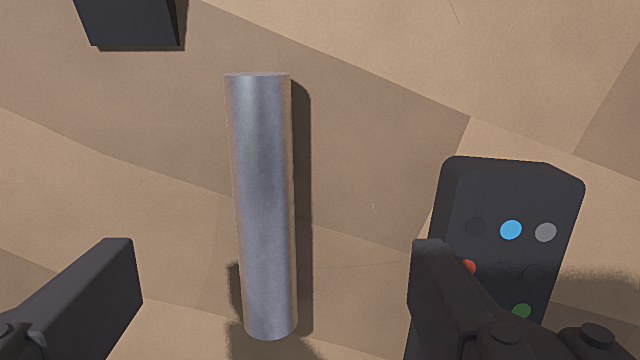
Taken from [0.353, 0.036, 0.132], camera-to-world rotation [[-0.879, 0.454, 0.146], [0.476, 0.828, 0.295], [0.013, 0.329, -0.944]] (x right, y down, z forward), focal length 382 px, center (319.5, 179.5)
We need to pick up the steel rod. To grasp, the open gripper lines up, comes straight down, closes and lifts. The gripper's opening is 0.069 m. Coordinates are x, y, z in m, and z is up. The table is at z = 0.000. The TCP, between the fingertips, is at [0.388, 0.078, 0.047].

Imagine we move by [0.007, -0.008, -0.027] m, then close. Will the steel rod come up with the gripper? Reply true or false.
false

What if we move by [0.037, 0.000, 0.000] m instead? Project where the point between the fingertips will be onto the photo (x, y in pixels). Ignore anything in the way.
[156, 329]

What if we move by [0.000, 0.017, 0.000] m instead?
[308, 319]
